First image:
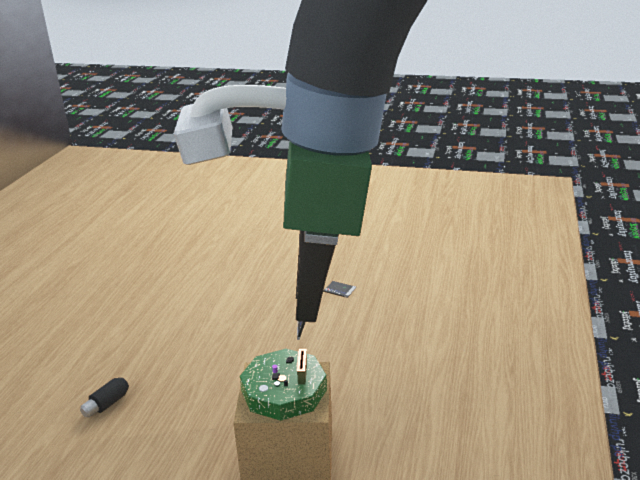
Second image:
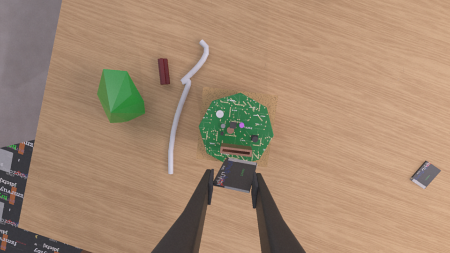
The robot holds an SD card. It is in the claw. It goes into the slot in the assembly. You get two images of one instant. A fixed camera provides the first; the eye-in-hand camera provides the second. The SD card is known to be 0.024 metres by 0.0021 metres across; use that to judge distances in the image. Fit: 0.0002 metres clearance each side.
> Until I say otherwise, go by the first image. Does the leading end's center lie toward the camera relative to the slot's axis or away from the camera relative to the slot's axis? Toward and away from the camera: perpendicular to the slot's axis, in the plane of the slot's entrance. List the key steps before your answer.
The first image: leading end at (298, 328), slot at (301, 359)
The second image: leading end at (241, 160), slot at (236, 151)
Let g be the gap along the axis, d the offset away from the first image's camera, and s the offset to the right in the first image
s ≈ -1.1 mm
In the first image it looks 24.7 mm out along the axis: 0.78 g + 0.62 d = 24.7
In the second image it looks 3.8 mm across the axis (right is positive): 1.0 d - 0.07 s = 3.8
Solving: g = 28.7 mm, d = 3.7 mm
=> Away
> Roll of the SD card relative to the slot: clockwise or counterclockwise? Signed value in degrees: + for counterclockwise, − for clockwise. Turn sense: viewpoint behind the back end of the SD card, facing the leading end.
3
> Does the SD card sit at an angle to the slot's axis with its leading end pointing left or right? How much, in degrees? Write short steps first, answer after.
Leading end at (298, 328)
10 mm back along its center line: (301, 320)
If it were straight, that would be at (297, 318)
The difference has a component of 3.3 px right
At about 1.28 px/mm, that's 3.3 / 1.28 = 2.6 mm
Its back end leans asin(2.6 / 10) = 15° that way, so its leading end points left
=> Left, 15°
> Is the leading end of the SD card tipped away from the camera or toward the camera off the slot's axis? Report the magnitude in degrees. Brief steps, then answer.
Leading end at (298, 328)
10 mm back along its center line: (301, 320)
If it were straight, that would be at (297, 318)
The difference has a component of 1.7 px toward the camera
At about 0.74 px/mm, that's 1.7 / 0.74 = 2.3 mm
Its back end leans asin(2.3 / 10) = 13° that way, so its leading end points away from the camera
=> Away, 13°
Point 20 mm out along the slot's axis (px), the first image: (300, 339)
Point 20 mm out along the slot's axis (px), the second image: (236, 158)
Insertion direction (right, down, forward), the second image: [0.04, -0.17, 0.99]
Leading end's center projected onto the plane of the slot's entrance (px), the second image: (240, 150)
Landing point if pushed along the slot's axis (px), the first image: (300, 357)
